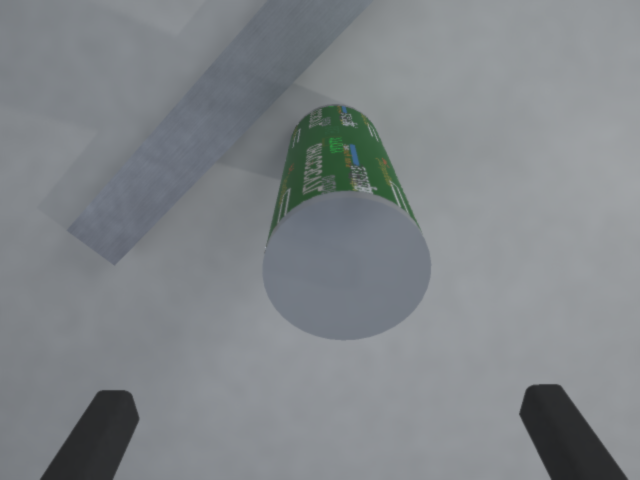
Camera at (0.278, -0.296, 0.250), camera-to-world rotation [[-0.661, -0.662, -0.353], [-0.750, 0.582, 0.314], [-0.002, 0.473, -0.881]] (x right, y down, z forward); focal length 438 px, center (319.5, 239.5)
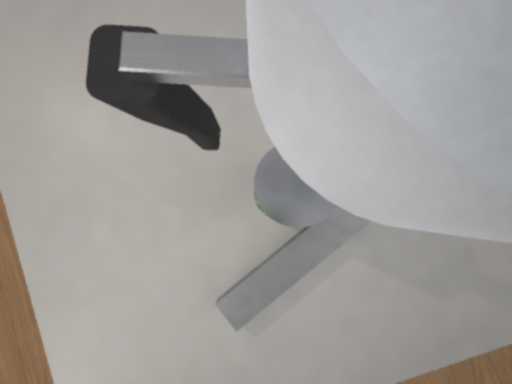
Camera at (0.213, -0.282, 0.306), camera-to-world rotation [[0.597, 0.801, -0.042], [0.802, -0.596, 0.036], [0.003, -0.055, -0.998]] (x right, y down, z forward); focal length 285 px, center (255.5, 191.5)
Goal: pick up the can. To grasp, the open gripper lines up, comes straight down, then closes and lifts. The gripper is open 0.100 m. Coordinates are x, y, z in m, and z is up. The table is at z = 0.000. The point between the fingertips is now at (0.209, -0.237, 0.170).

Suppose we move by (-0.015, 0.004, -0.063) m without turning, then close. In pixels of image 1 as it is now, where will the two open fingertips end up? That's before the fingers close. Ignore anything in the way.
(219, 304) and (469, 300)

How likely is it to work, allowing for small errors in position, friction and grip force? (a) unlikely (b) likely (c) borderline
a
